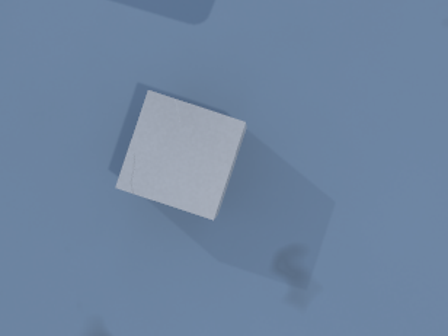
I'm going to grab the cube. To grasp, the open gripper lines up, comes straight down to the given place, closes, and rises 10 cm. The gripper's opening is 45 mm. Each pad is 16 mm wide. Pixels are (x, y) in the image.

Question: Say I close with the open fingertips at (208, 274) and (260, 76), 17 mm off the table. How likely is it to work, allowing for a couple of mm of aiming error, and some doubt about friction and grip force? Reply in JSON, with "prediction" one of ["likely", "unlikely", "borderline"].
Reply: {"prediction": "borderline"}
